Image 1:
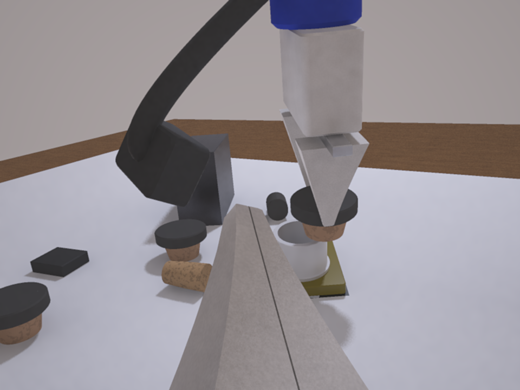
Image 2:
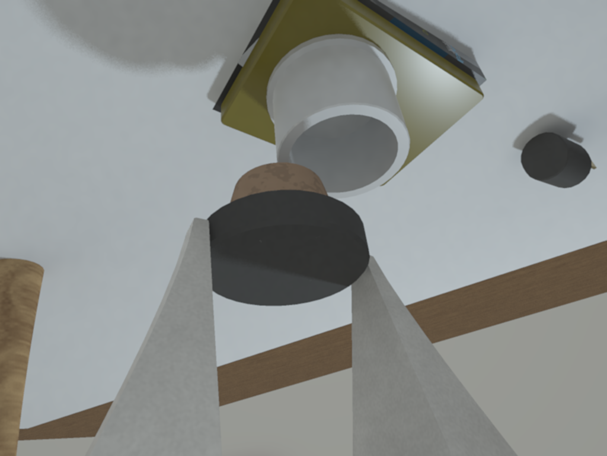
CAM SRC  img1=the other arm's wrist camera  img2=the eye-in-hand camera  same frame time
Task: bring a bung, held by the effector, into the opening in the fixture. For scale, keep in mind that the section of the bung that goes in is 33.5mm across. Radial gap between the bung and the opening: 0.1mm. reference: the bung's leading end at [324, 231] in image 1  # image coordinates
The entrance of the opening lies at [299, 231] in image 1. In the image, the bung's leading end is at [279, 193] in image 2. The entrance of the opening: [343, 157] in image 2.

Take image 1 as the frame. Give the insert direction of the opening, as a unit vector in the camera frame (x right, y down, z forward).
[0.08, 0.90, 0.44]

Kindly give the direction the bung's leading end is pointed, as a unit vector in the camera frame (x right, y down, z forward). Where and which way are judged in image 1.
[0.08, 0.90, 0.44]

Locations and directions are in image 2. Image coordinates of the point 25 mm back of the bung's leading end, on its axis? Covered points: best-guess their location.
[284, 264]

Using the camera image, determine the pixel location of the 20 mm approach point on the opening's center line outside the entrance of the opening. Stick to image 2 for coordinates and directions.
[353, 209]

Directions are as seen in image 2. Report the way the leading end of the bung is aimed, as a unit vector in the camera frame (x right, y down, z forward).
[-0.09, -0.82, 0.56]

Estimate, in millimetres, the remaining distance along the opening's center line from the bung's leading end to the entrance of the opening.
6.9 mm

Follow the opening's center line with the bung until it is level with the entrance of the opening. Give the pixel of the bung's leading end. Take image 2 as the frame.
[277, 176]

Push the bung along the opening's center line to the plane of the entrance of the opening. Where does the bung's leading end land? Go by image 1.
[324, 239]

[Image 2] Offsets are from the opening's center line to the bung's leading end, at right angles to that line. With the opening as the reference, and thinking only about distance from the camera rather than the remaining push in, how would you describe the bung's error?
Further from the camera than the target

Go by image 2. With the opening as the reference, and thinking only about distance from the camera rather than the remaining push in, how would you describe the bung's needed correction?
Closer to the camera

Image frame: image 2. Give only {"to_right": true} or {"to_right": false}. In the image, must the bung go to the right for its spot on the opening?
{"to_right": true}

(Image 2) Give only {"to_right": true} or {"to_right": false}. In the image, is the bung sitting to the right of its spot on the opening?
{"to_right": false}

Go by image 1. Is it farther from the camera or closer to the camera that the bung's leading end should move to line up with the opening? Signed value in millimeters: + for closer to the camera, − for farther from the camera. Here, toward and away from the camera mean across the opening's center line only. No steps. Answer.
-11.8

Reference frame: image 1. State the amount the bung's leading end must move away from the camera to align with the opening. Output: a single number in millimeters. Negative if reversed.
11.8
